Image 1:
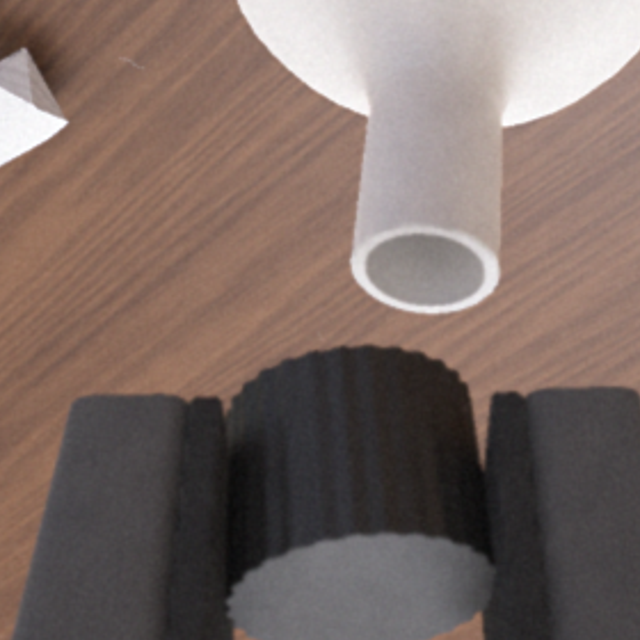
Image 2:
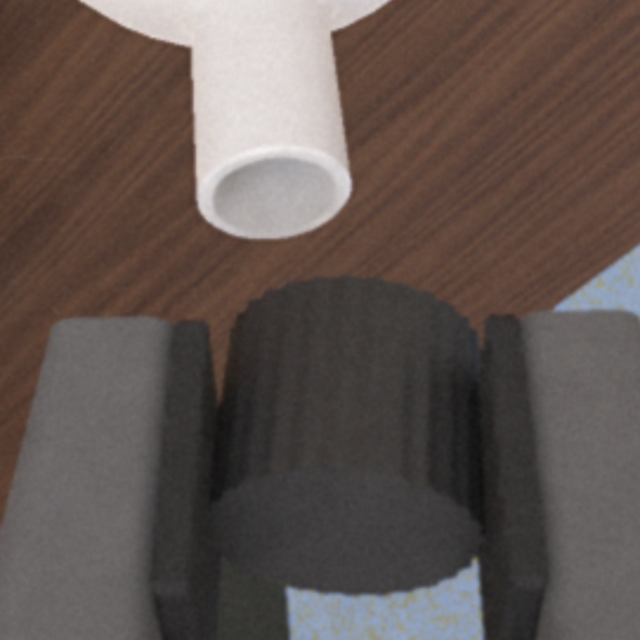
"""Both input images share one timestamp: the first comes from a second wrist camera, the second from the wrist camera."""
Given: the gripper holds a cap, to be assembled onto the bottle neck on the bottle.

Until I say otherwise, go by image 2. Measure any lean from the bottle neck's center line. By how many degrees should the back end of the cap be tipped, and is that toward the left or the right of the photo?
10°, toward the right.
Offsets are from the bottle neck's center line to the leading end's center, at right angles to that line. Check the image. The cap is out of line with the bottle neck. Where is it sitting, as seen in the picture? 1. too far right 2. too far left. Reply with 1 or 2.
1
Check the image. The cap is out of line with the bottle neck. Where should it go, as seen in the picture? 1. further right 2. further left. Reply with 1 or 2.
2
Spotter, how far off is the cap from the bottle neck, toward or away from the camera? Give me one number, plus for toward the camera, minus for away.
-1 mm
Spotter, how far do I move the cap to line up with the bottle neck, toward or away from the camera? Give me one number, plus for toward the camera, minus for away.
+1 mm
